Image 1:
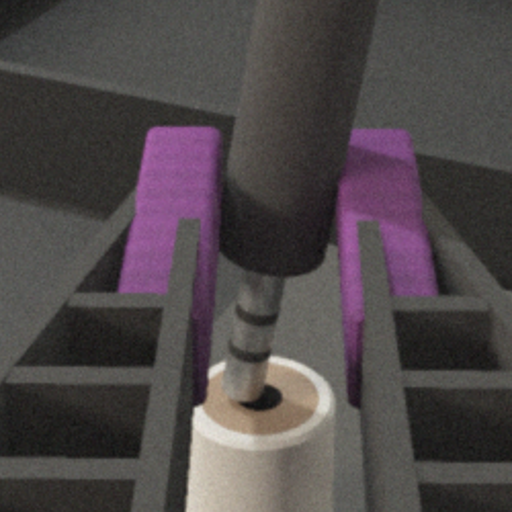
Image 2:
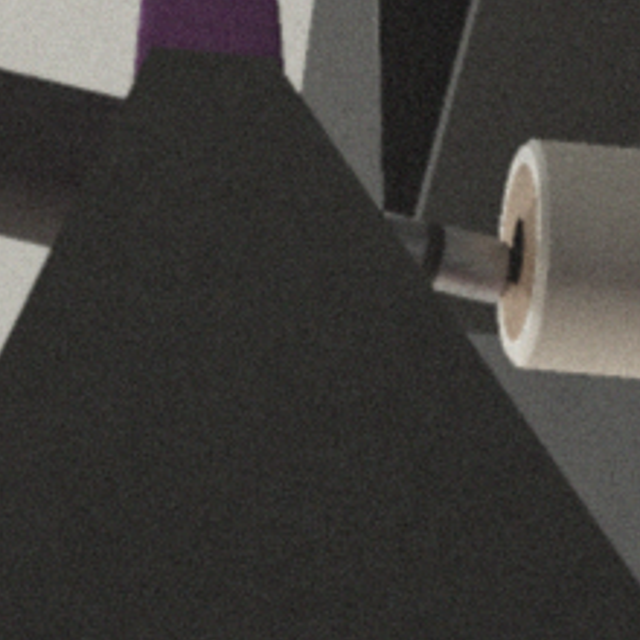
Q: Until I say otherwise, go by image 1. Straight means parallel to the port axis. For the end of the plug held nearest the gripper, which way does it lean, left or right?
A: right

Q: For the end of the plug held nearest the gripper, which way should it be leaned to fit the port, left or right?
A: left

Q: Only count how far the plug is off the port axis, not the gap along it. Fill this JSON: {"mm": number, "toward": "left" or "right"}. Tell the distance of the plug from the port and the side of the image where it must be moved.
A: {"mm": 1.5, "toward": "right"}

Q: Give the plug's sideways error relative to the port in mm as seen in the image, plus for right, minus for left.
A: -1.5 mm

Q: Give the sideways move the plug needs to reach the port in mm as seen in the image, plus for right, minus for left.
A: +1.5 mm
